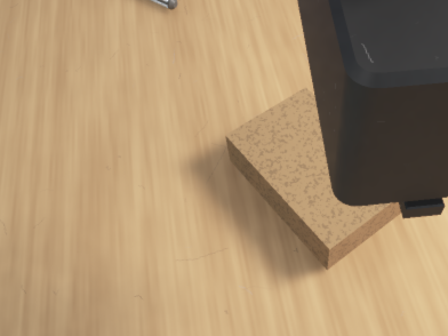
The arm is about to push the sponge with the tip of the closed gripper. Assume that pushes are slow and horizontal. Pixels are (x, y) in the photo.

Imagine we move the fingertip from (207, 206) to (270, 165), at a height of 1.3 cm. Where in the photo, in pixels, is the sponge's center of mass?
(315, 172)

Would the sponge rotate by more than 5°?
Yes
